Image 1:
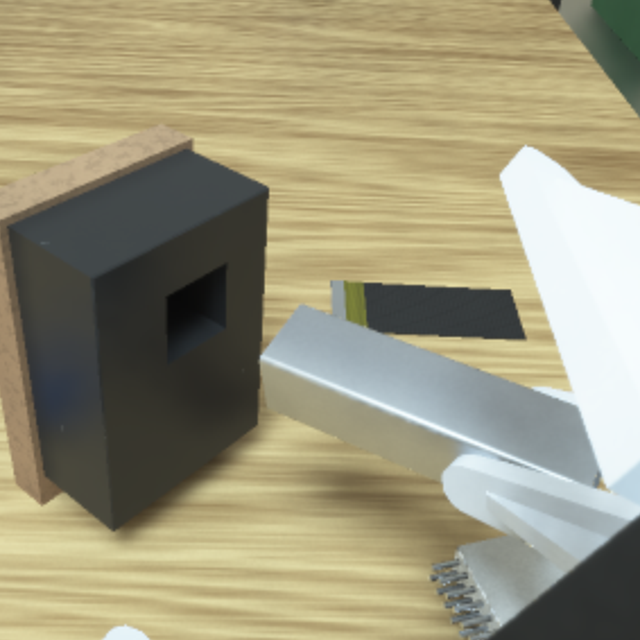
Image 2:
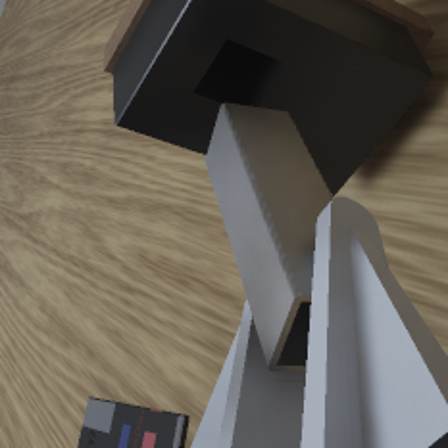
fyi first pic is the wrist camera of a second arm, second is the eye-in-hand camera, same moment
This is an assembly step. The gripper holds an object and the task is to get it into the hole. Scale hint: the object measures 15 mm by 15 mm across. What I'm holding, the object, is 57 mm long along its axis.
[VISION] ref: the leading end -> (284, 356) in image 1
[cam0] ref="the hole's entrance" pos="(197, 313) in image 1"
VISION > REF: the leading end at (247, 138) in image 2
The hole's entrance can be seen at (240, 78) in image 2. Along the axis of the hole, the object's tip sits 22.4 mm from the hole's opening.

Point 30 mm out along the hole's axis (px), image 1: (316, 384)
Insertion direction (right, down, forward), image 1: [-0.75, -0.42, 0.50]
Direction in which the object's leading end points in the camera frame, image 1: [-0.86, -0.33, 0.40]
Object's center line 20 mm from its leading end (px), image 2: (269, 193)
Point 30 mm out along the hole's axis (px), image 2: (261, 165)
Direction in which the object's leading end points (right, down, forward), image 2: [-0.26, -0.52, 0.82]
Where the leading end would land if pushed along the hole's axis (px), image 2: (233, 75)
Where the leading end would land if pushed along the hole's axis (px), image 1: (197, 305)

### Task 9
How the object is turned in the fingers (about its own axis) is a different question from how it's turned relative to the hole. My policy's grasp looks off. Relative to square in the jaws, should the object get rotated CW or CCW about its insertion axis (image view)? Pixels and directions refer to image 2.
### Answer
CW

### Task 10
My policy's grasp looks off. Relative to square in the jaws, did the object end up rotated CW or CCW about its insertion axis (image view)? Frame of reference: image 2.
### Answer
CCW

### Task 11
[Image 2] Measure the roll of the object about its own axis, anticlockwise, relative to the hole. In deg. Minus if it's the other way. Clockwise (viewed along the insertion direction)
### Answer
13.3

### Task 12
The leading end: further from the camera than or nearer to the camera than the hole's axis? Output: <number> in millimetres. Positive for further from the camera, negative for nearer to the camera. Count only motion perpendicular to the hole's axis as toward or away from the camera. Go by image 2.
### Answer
-1

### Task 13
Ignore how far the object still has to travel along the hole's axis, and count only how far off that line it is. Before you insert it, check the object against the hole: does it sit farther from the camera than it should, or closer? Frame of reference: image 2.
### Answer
Closer

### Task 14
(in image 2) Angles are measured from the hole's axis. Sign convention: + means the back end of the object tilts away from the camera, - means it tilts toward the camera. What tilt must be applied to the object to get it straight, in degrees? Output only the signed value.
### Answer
+8.4

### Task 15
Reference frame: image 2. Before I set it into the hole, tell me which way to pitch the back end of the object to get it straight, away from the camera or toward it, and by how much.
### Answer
Away from the camera by 8.4°

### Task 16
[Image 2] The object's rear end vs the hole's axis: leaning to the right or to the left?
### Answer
Right

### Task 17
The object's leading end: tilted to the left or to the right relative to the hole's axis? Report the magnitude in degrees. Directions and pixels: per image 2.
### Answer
5.3° left

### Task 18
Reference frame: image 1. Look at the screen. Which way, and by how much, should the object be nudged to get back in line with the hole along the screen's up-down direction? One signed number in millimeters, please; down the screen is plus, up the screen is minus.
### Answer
+1 mm
